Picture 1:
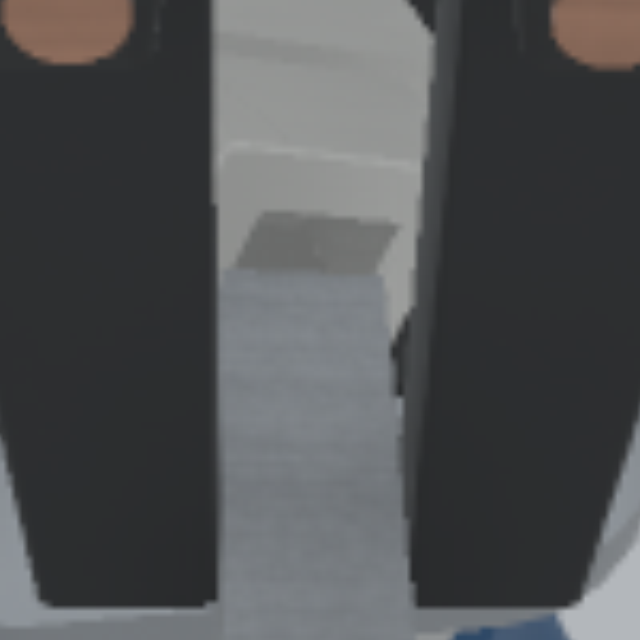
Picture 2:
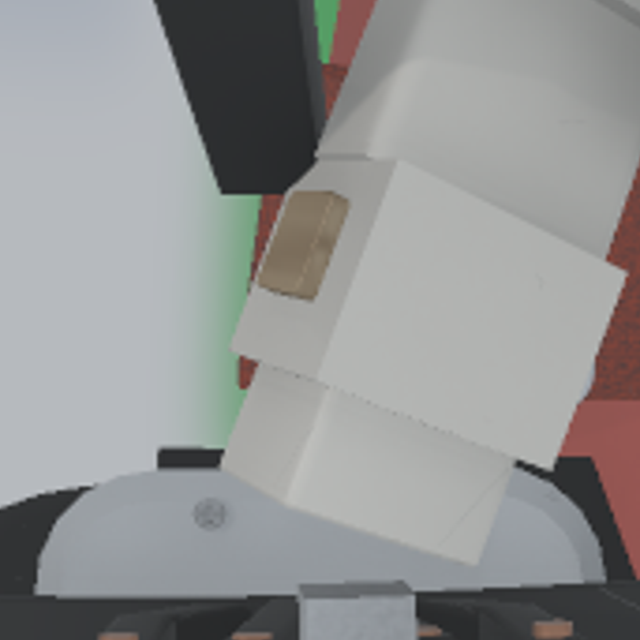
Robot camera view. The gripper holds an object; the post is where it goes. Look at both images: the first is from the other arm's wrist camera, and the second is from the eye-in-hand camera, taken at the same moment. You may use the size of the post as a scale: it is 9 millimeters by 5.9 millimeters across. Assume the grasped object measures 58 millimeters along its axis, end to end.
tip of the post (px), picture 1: [298, 313]
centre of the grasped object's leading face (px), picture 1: [309, 261]
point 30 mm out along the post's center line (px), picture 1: [284, 22]
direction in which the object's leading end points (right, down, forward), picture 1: [0.38, 0.73, -0.57]
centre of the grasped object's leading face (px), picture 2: [344, 518]
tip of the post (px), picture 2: [355, 590]
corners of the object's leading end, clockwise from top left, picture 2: [214, 466], [393, 528], [480, 571], [284, 507]
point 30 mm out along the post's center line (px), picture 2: [351, 223]
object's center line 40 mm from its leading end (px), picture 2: [515, 66]
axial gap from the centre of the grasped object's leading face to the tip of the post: 6 mm
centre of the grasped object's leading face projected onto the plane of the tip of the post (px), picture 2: [345, 593]
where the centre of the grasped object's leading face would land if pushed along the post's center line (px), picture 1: [313, 330]
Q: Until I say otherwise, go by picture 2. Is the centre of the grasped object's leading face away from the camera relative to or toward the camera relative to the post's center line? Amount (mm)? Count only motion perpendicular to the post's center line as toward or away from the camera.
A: toward, 1 mm
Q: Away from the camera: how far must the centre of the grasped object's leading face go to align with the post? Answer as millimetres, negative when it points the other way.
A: 1
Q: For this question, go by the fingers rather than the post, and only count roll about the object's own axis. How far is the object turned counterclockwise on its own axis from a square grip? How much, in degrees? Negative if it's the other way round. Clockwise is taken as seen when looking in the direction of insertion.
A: 32
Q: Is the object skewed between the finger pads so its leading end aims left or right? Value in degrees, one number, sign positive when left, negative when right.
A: 21
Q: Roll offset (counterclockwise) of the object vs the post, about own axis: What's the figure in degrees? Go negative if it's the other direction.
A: 20
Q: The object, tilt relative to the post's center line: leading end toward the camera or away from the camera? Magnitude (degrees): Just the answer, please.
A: toward, 5°
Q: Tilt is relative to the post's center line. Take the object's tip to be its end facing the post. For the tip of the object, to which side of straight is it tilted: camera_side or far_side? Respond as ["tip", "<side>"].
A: ["tip", "camera_side"]
